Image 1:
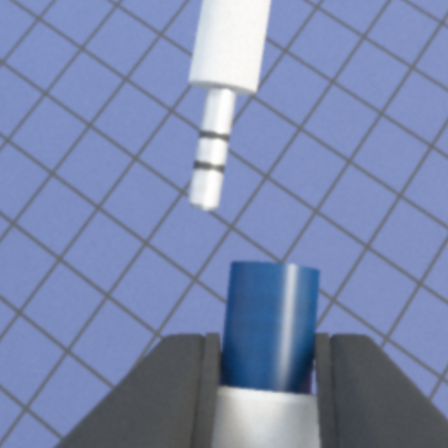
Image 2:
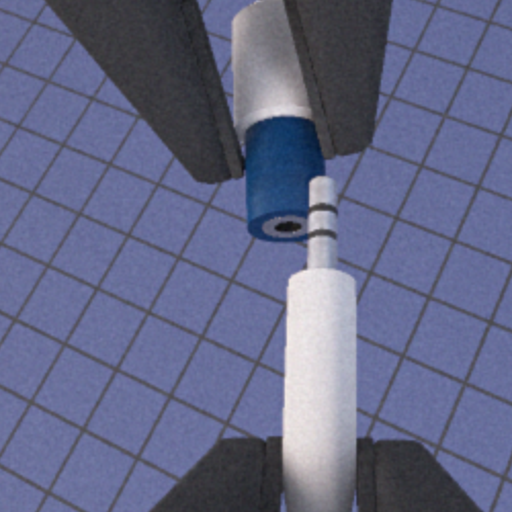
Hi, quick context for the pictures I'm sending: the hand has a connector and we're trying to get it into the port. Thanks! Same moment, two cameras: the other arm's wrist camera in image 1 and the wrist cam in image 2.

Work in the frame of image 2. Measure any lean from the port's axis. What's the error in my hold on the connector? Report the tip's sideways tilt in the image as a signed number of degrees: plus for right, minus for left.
4°
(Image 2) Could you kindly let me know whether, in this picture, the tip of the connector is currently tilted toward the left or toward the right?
The tip is tilted toward the right.
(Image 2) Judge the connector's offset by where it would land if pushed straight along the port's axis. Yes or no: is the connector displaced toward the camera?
Yes
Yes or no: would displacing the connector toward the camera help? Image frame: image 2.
No
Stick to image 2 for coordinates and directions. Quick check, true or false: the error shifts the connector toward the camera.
True
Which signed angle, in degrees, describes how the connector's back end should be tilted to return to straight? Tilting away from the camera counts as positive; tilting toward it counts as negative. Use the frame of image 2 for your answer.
+5°
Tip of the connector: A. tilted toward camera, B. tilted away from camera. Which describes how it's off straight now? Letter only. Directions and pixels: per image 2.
B
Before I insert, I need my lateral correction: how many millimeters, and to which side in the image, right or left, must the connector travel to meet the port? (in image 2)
5 mm, left
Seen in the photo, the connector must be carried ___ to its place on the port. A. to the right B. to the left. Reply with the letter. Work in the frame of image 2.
B
